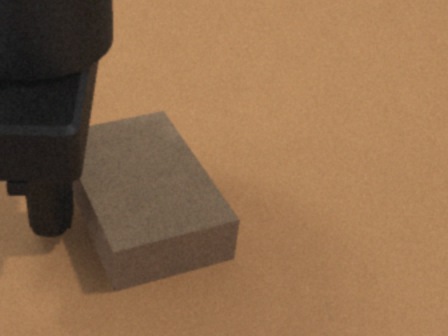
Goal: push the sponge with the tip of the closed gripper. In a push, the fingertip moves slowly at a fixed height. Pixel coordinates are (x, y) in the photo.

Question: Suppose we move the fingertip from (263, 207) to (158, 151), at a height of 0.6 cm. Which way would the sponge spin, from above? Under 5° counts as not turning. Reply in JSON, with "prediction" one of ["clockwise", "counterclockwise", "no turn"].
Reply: {"prediction": "counterclockwise"}
